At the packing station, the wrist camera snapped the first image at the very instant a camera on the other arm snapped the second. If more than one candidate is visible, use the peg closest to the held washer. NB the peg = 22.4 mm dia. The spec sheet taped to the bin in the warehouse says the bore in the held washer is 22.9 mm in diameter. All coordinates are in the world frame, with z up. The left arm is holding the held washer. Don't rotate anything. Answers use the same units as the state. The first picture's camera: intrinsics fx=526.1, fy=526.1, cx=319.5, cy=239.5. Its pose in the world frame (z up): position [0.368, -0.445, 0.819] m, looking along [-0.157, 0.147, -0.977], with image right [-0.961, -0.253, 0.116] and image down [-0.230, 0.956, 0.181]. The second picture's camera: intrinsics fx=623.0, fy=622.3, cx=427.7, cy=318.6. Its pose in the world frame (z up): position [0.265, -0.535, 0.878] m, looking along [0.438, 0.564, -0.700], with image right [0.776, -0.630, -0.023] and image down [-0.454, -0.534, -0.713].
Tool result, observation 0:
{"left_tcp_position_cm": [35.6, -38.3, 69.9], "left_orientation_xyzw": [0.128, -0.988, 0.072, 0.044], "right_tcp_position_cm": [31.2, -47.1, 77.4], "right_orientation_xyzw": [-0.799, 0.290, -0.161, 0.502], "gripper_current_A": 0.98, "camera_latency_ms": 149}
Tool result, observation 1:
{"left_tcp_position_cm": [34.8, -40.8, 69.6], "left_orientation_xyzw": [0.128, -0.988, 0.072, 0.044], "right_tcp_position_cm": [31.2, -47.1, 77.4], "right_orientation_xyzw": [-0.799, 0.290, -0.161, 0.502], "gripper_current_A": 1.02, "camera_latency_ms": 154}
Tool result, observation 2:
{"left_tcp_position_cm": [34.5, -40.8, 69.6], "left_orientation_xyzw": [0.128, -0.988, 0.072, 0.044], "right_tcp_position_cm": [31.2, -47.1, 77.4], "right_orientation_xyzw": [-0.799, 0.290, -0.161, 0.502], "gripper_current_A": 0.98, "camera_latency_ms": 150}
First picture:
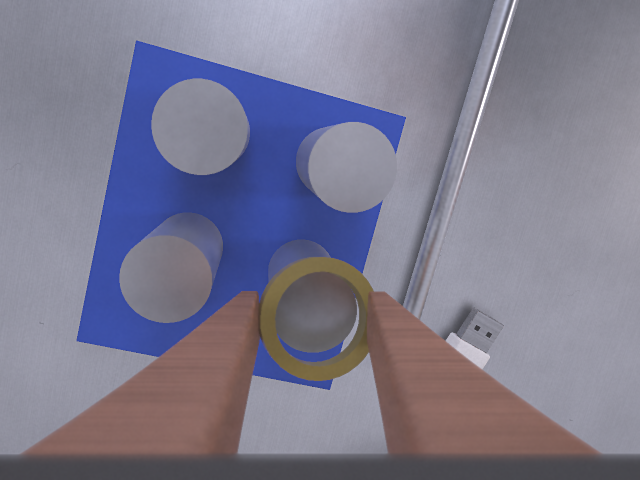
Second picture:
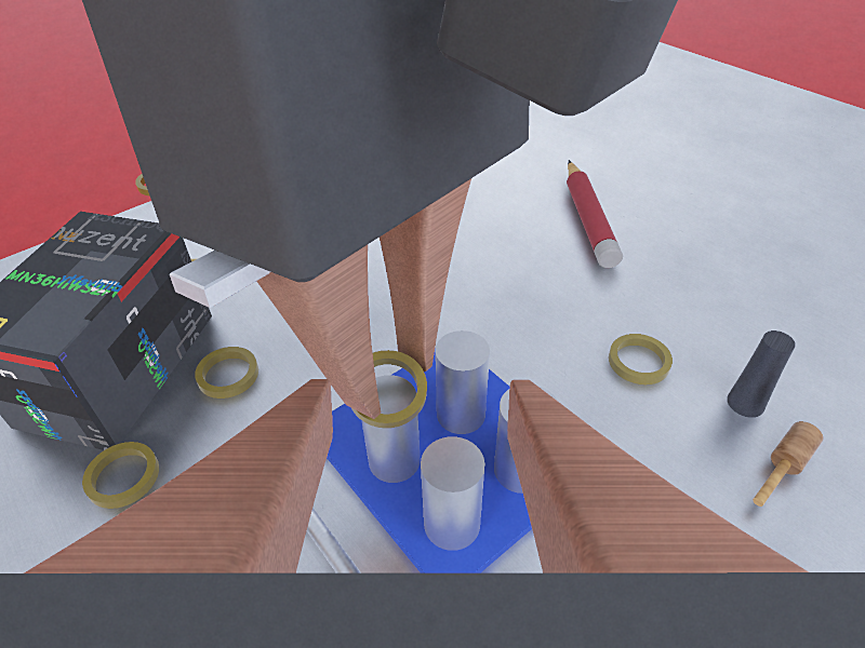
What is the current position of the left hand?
[34.5, -40.8, 69.6]
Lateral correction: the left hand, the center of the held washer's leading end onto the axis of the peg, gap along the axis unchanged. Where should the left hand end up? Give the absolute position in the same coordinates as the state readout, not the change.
[34.5, -40.8, 69.6]
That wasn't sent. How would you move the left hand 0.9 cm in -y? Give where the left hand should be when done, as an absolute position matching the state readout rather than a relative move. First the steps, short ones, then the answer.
Now at [34.5, -40.8, 69.6]
Move by [0.0, -0.9, 0.0]
x: 34.5 + 0.0 = 34.5
y: -40.8 - 0.9 = -41.7
z: 69.6 + 0.0 = 69.6
So: [34.5, -41.7, 69.6]
